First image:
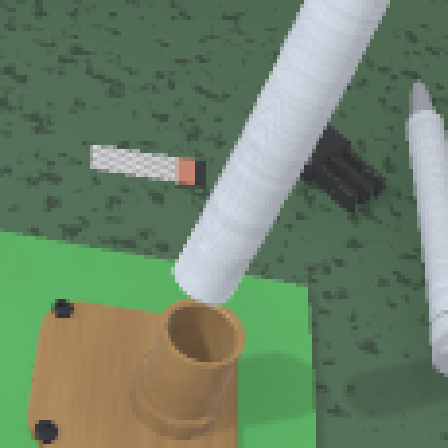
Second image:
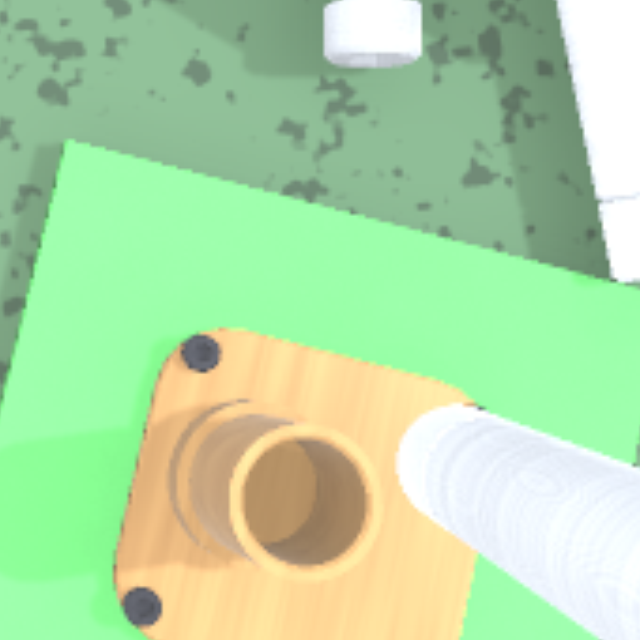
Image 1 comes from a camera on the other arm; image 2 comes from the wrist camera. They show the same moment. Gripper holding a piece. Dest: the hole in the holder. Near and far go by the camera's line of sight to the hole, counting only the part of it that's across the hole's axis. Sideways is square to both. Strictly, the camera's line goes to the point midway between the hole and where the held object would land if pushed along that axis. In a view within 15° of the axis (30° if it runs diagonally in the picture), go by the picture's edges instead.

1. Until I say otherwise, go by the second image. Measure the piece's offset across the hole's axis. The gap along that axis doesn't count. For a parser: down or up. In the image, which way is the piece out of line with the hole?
up
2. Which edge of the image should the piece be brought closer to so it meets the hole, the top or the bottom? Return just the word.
bottom
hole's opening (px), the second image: (306, 502)
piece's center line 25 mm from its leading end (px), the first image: (246, 200)
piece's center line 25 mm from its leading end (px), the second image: (520, 497)
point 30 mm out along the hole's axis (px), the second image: (388, 532)
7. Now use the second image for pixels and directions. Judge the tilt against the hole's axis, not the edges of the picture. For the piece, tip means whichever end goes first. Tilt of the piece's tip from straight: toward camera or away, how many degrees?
Away, 8°
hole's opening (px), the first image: (203, 331)
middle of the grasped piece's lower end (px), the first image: (201, 282)
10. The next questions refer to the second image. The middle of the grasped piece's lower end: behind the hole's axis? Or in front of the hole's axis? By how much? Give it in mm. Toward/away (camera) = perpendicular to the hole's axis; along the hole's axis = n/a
7 mm behind
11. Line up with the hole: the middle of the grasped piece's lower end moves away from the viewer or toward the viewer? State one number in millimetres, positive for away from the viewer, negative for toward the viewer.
-7
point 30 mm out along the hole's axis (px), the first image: (235, 249)
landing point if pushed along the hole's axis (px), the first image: (173, 358)
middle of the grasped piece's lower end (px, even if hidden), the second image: (456, 463)
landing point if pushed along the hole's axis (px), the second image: (371, 445)
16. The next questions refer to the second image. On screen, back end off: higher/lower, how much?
Lower, 5°
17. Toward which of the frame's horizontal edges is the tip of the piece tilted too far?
Toward the top edge
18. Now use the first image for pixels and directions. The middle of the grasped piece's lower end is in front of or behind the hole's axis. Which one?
in front
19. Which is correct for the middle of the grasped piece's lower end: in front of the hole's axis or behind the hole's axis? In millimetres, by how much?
12 mm in front
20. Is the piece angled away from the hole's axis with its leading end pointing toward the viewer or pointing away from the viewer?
toward
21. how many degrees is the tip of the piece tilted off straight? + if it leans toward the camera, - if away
+7°
